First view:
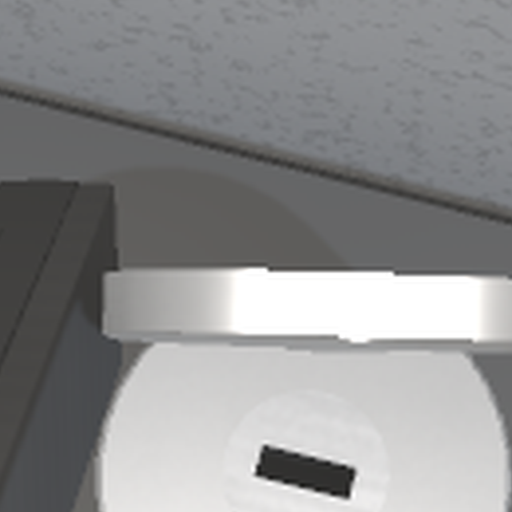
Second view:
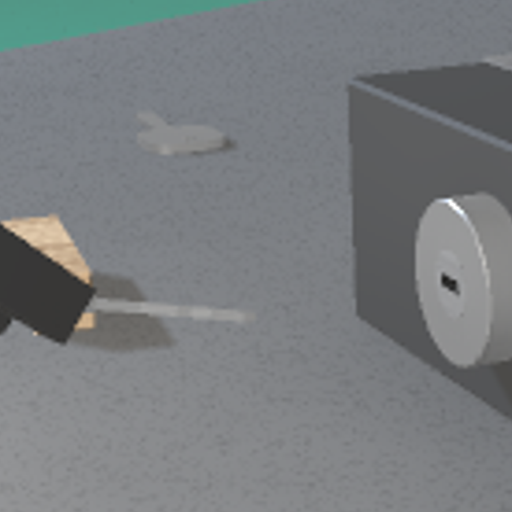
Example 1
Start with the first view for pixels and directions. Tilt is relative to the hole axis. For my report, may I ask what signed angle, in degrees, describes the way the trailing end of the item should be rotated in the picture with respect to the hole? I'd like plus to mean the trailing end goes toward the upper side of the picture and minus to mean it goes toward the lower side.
+13°
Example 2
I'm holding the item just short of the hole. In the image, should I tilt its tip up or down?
Down
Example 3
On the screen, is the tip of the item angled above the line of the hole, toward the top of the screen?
Yes
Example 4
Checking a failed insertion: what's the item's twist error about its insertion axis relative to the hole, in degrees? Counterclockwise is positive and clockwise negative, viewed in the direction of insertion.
13°
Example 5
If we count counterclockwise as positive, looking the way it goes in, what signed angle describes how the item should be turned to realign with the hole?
-13°
